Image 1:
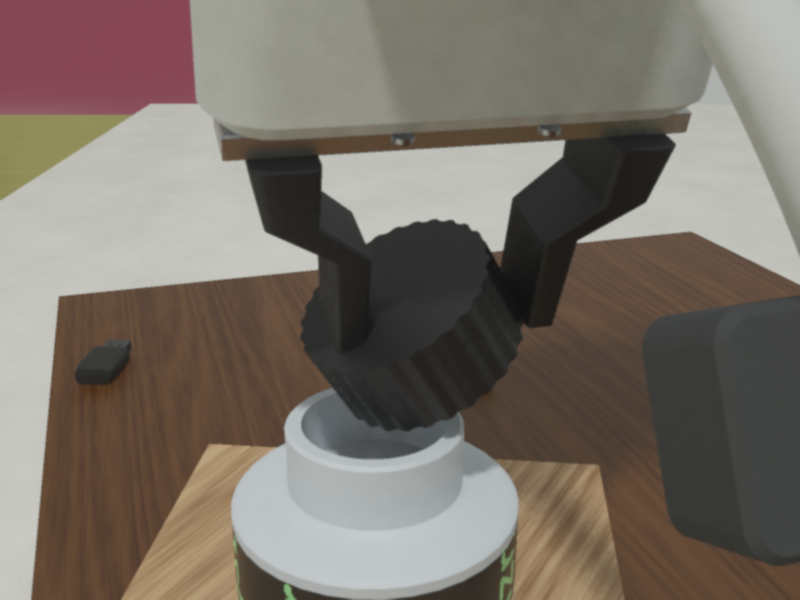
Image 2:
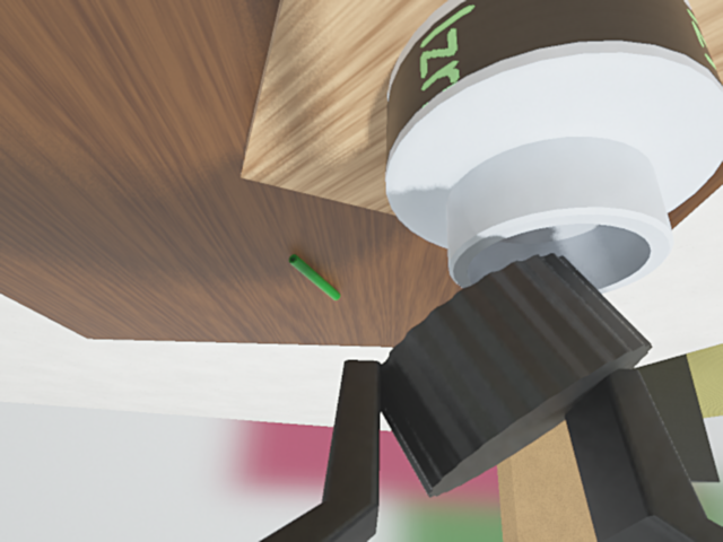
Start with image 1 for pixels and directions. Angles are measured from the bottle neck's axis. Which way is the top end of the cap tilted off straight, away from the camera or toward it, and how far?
Toward the camera, 19 degrees
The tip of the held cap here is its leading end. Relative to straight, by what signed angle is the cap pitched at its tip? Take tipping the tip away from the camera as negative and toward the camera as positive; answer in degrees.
-19°
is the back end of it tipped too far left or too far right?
left
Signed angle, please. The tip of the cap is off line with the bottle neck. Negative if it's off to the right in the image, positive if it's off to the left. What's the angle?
-26°
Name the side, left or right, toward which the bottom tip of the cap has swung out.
right
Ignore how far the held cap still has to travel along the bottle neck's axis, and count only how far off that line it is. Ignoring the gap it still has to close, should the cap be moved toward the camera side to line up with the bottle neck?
Yes
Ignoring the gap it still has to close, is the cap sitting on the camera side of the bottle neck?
No
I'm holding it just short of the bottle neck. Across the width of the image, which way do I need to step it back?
To the left.
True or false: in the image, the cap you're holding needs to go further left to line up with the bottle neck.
True
